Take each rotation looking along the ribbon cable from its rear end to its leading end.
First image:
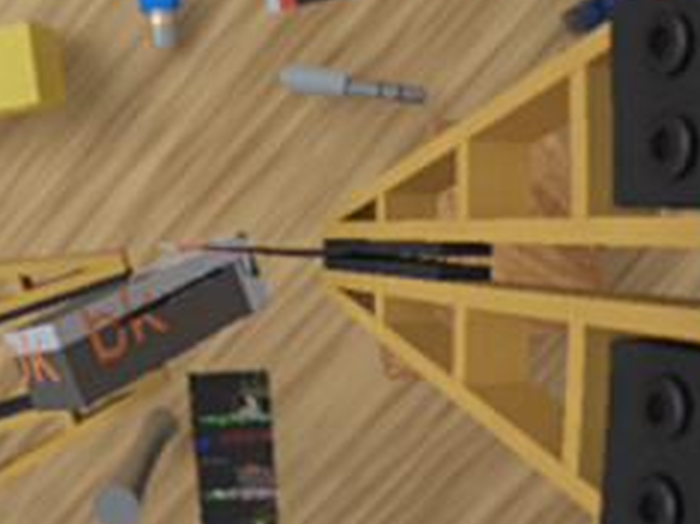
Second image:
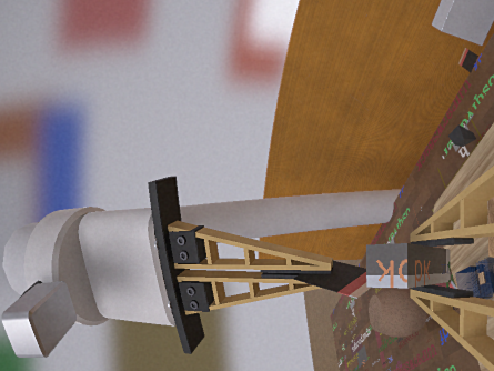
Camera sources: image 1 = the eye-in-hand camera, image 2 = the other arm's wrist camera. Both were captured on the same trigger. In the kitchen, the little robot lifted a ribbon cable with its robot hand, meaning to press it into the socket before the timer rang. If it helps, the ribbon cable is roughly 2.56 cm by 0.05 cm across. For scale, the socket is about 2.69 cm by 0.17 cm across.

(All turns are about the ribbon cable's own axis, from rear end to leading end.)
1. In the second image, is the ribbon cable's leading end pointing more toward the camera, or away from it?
Toward

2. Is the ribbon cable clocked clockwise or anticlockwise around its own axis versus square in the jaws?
Clockwise

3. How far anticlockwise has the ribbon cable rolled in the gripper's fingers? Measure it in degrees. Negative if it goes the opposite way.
-4
